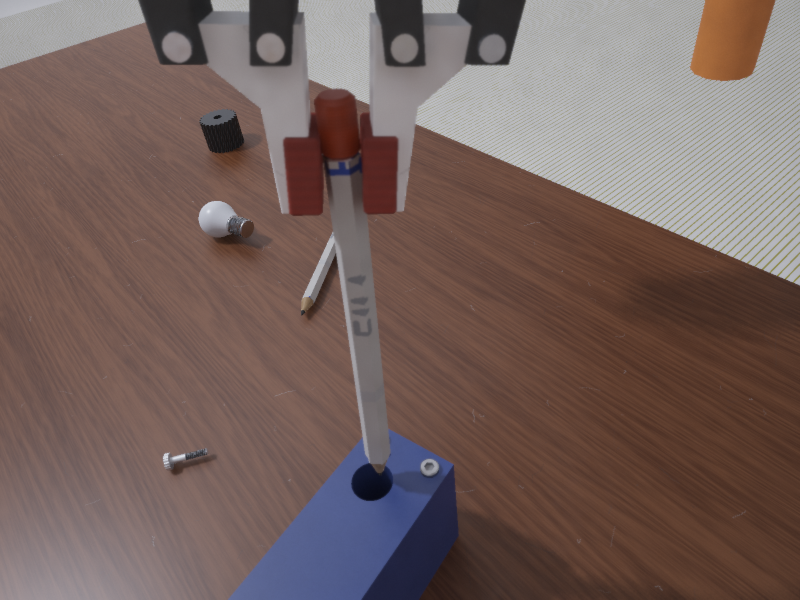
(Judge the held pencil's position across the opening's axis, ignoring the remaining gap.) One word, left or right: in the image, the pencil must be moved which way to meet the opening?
left
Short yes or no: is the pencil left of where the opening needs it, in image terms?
No
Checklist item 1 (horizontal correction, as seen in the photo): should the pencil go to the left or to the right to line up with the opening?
Left
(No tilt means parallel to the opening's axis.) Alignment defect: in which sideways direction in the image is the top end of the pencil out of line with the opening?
Right
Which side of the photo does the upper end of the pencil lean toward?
The right.
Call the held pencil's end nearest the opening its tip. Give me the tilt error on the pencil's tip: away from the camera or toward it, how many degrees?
Toward the camera, 3°
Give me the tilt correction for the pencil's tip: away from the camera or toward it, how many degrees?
Away from the camera, 3°
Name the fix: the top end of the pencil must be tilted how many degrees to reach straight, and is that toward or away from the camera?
3 degrees toward the camera
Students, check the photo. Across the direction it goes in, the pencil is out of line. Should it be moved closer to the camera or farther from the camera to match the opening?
Closer
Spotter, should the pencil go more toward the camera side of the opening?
Yes
